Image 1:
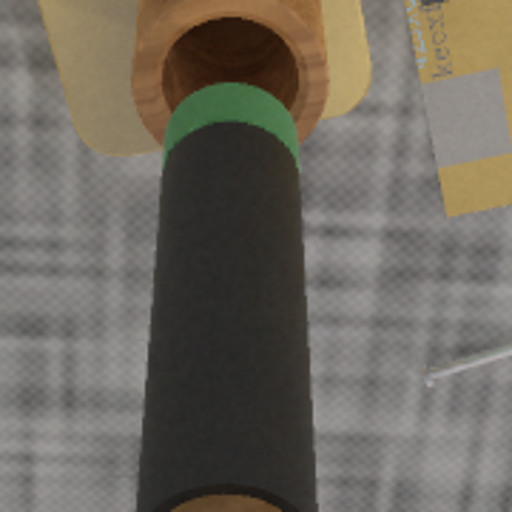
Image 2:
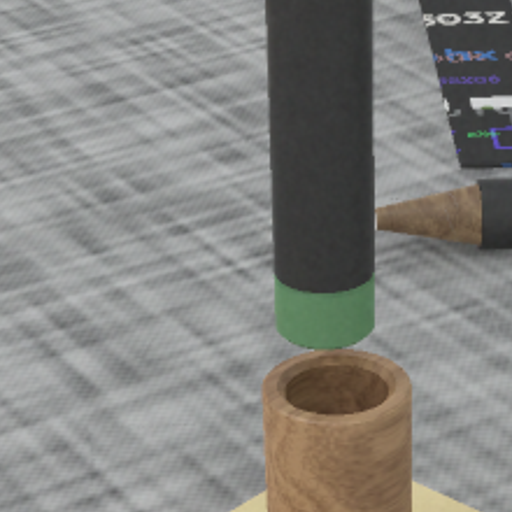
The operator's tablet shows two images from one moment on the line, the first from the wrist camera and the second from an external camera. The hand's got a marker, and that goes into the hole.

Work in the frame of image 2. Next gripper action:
Shift the marker 0.0017 m right and 0.0022 m closer to the camera. Then slide it straight in.

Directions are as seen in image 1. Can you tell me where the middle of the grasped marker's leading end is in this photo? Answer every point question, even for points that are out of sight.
(231,139)

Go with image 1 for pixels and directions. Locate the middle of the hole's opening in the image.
(230,85)

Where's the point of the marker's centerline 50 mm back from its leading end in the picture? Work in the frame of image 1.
(228,371)

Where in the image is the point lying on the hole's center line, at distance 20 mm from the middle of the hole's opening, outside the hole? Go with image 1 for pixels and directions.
(230,160)

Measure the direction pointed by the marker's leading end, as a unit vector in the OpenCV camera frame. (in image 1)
[0.01, -0.58, 0.81]

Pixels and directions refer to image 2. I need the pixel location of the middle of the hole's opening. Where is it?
(336,384)

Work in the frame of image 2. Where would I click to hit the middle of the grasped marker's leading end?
(325,329)

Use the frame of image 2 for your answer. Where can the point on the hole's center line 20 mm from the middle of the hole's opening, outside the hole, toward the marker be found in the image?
(334,279)

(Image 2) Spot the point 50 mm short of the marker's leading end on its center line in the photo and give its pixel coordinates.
(320,46)

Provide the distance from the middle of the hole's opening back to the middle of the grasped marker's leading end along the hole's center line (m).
0.0095 m

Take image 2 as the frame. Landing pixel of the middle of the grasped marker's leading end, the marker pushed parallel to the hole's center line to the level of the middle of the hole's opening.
(326,378)

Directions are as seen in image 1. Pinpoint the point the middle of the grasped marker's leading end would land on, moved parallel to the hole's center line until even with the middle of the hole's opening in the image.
(230,105)
